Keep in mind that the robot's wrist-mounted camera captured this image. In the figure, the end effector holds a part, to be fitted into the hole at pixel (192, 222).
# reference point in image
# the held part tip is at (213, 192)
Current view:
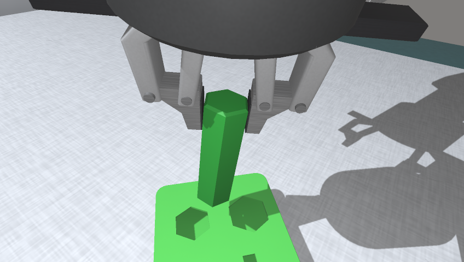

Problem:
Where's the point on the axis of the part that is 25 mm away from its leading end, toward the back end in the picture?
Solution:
(217, 167)
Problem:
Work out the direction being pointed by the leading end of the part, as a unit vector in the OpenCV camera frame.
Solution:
[-0.13, 0.76, 0.64]
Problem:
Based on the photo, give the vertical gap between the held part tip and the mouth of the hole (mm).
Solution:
30 mm
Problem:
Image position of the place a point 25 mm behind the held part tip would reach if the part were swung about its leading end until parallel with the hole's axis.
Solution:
(213, 166)
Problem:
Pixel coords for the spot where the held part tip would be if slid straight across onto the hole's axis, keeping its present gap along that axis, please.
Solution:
(189, 197)
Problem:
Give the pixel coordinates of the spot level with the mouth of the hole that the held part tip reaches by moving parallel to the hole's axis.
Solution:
(214, 218)
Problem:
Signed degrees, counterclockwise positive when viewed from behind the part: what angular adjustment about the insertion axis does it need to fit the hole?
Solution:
+12.7
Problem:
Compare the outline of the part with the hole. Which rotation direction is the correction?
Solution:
Counterclockwise
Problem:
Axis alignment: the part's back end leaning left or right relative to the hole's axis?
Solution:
Right
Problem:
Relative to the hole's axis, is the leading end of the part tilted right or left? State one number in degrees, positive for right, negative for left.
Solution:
-5.4
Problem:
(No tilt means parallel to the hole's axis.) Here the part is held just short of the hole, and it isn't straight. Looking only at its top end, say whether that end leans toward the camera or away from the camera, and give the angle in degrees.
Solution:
Toward the camera, 1.8°
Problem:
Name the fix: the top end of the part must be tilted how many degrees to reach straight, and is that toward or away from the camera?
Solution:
1.8 degrees away from the camera
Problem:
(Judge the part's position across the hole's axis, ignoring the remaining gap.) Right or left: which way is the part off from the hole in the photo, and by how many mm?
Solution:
Right, 15 mm
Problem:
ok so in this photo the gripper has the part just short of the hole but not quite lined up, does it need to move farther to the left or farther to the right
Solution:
farther to the left
